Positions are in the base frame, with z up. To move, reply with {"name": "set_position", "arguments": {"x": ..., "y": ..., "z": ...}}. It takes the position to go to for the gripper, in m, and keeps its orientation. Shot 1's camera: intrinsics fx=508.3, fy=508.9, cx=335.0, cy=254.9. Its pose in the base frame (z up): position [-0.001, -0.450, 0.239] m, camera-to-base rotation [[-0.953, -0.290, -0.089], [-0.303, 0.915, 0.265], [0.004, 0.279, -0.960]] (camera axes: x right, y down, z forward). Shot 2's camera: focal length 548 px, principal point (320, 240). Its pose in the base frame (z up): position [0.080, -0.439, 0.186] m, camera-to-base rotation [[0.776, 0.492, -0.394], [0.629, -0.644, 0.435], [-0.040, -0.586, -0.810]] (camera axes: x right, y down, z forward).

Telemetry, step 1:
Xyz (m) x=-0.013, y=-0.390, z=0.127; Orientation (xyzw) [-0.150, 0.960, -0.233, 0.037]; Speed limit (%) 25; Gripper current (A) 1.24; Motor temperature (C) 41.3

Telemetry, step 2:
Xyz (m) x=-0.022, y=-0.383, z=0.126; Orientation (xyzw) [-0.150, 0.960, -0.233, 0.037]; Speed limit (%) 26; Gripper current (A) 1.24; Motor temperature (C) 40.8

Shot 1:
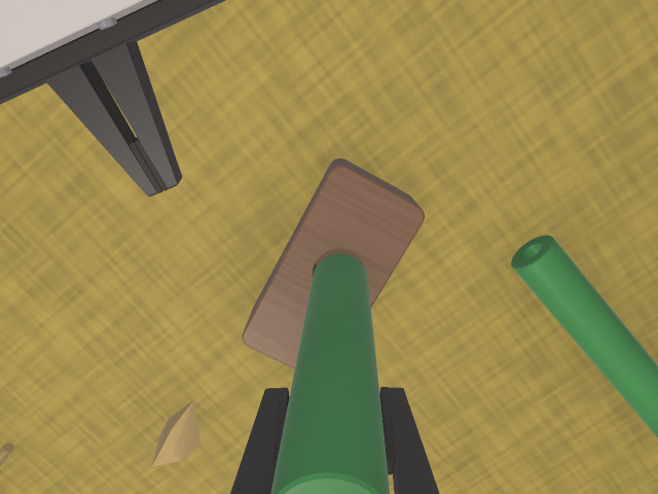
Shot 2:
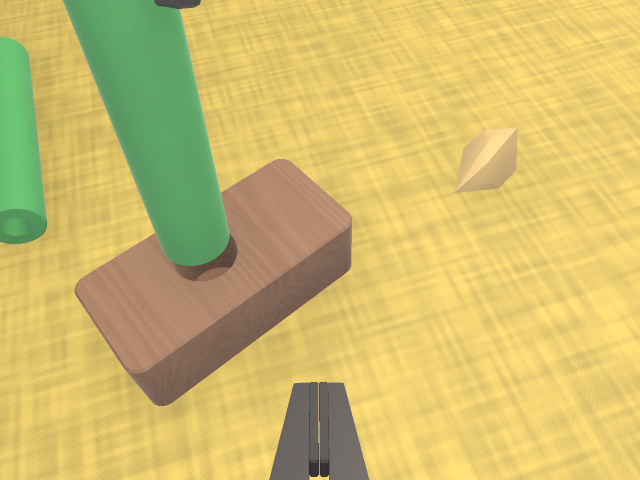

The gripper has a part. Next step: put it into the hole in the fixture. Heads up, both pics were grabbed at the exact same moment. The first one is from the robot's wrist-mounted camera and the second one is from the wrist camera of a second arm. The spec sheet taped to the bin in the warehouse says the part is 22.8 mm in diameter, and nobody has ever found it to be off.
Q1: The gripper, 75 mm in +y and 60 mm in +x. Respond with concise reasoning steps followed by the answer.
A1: Now at x=-0.022, y=-0.383, z=0.126
Move by x=0.060, y=0.075, z=0.000
x: -0.022 + 0.060 = 0.038
y: -0.383 + 0.075 = -0.308
z: 0.126 + 0.000 = 0.126
Final answer: {"name": "set_position", "arguments": {"x": 0.038, "y": -0.308, "z": 0.126}}
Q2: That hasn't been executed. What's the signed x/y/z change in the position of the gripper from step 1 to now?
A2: x=-0.009, y=0.007, z=-0.001
